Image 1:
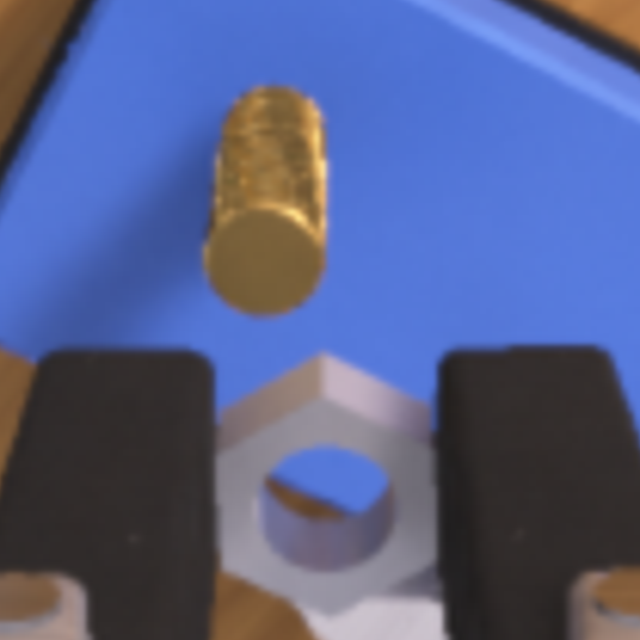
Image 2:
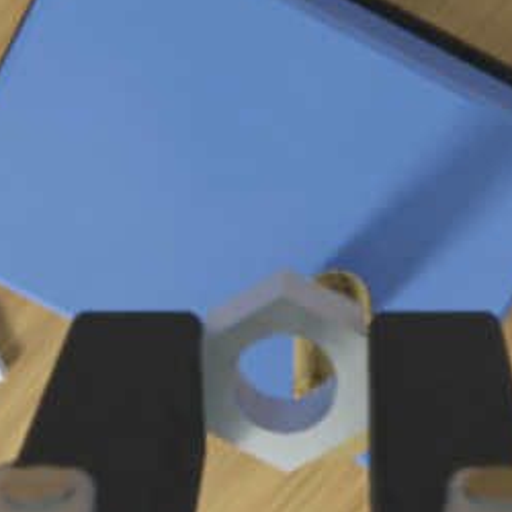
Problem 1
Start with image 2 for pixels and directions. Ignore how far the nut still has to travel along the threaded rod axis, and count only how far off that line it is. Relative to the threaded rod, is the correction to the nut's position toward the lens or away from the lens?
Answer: Away from the lens
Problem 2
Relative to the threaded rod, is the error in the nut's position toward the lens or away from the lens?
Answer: Toward the lens
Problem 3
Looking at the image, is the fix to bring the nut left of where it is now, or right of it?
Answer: The fix is to bring it right.
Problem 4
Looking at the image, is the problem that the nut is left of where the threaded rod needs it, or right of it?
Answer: It's left of it.
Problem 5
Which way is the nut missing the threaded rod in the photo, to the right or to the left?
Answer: It's missing it to the left.
